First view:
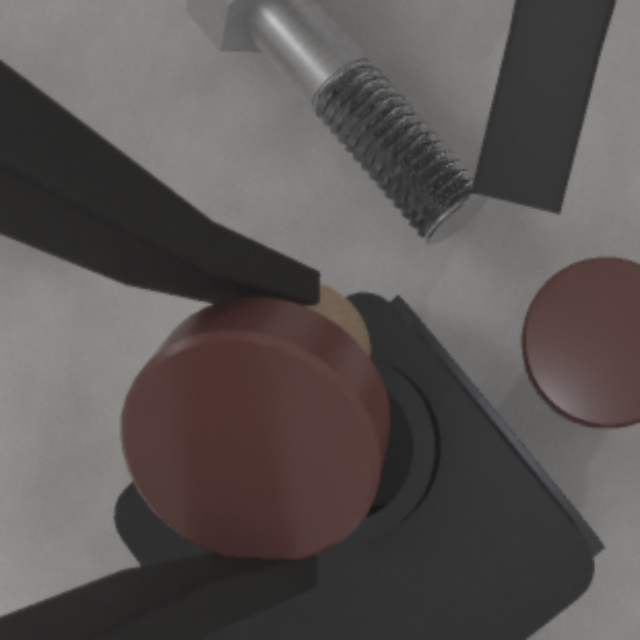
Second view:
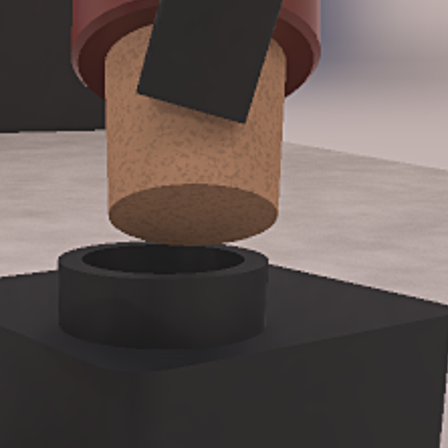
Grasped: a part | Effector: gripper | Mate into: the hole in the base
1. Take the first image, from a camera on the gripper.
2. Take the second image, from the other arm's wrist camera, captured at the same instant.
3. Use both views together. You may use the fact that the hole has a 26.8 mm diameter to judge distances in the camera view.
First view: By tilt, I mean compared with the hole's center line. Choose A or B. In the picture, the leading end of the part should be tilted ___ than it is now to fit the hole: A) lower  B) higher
A

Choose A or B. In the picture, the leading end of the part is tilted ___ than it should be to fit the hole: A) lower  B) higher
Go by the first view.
B

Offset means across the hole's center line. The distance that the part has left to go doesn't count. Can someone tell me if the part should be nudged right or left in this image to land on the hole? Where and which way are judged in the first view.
It should be nudged right.

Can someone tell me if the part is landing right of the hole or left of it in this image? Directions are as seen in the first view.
It's landing left of it.

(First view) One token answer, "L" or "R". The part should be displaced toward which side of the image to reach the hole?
R

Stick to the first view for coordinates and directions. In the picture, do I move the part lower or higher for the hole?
Move it lower in the picture.

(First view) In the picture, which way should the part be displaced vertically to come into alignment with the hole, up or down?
Down
